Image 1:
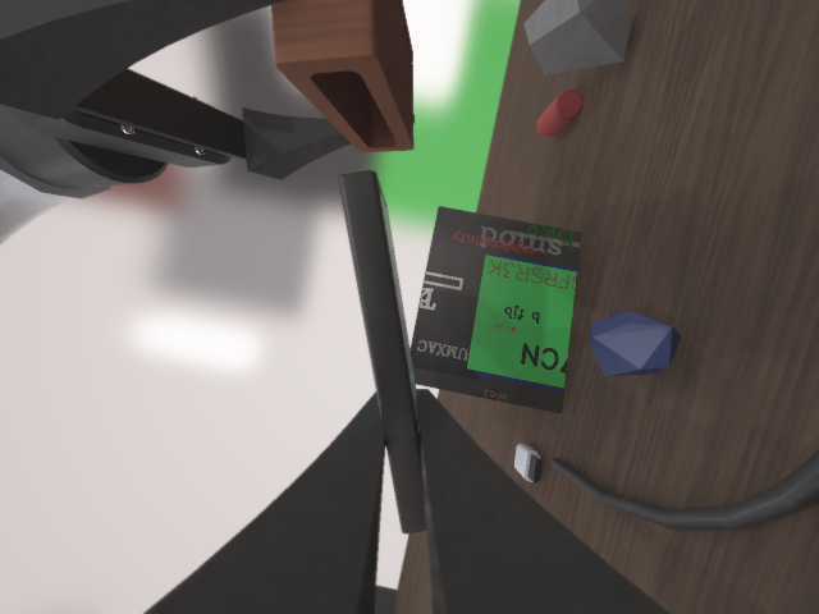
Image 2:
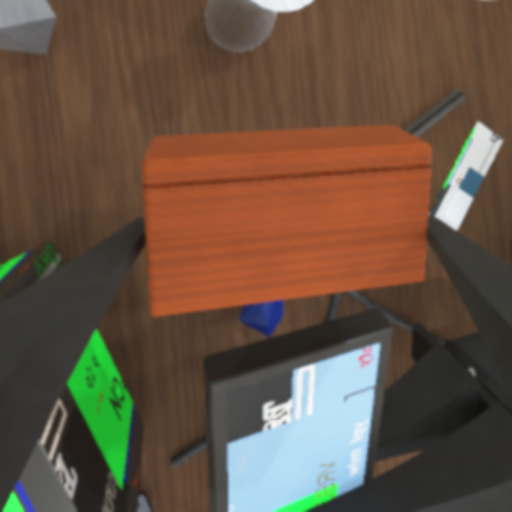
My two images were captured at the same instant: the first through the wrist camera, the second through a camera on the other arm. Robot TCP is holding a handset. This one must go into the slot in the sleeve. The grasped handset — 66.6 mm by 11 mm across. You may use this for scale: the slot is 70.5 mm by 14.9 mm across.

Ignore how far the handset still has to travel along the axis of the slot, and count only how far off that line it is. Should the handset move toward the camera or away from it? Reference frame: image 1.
away
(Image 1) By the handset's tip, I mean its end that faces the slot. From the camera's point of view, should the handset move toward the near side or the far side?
Toward the far side.
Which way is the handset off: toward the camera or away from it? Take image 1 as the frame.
Toward the camera, 5.9 mm.
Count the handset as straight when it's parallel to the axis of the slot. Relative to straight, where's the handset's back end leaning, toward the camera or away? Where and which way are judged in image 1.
It's leaning toward the camera.
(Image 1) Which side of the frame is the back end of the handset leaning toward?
Right
